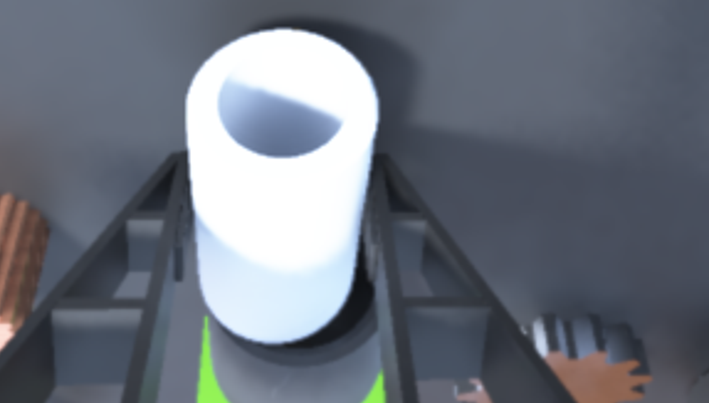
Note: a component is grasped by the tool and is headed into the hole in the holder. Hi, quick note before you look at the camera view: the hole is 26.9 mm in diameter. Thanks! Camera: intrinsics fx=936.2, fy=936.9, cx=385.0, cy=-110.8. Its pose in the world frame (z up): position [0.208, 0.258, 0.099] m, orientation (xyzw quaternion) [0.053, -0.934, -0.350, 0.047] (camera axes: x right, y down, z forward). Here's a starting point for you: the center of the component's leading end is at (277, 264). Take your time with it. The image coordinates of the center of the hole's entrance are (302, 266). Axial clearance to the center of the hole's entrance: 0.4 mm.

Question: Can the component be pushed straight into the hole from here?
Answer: Not yet. Move the component 0.45 cm right. Then guide it straight in.

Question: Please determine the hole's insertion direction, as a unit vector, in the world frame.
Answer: [-0.05, 1.00, 0.00]

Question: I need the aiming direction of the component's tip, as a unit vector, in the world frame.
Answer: [-0.04, 1.00, -0.02]

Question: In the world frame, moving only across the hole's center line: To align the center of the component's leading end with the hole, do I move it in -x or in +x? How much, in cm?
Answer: 0.45 cm -x

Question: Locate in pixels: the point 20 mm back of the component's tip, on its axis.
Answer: (279, 205)

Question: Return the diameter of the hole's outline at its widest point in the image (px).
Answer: 154

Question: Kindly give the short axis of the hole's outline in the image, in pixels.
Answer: 146

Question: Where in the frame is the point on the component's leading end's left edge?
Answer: (200, 263)

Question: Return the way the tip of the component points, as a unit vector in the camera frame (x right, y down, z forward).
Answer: [-0.10, 0.74, 0.66]

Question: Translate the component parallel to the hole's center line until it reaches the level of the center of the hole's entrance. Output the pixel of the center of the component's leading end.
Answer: (277, 265)
